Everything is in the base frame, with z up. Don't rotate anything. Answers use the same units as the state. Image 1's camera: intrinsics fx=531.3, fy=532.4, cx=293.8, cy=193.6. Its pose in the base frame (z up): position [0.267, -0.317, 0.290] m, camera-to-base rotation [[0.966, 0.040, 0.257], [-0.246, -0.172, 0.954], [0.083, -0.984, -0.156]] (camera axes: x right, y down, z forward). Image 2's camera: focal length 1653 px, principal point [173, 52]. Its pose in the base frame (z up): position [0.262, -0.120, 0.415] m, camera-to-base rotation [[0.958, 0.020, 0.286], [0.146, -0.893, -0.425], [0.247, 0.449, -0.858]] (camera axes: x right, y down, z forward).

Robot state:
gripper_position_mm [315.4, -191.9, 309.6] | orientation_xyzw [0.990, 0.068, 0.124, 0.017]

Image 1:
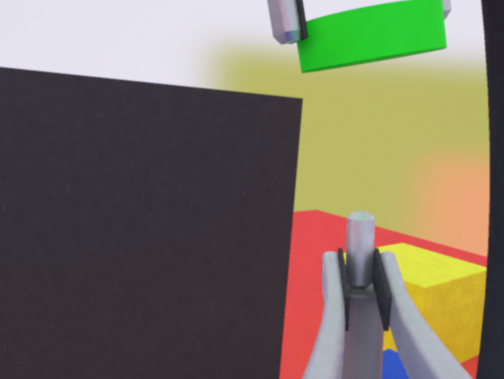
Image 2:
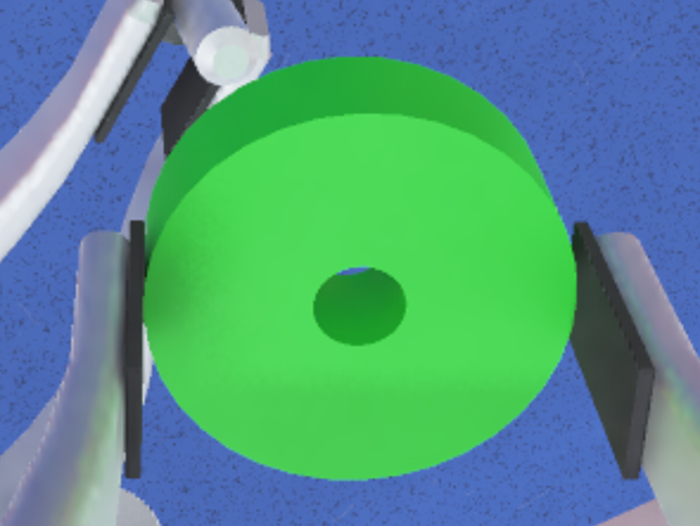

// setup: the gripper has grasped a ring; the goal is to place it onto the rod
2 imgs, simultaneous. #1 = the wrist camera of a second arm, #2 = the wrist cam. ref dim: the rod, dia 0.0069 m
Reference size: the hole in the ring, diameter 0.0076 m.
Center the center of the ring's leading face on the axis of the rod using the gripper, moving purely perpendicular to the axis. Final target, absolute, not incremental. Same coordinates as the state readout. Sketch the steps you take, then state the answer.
Now at [315.4, -191.9, 309.6]
Move by [-1.3, -0.2, -0.1]
x: 315.4 - 1.3 = 314.1
y: -191.9 - 0.2 = -192.1
z: 309.6 - 0.1 = 309.5
So: [314.1, -192.1, 309.5]

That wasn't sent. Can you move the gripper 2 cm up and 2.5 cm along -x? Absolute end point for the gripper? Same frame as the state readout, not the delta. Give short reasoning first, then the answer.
Now at [315.4, -191.9, 309.6]
Move by [-25.0, 0.0, 20.0]
x: 315.4 - 25.0 = 290.4
y: -191.9 + 0.0 = -191.9
z: 309.6 + 20.0 = 329.6
So: [290.4, -191.9, 329.6]
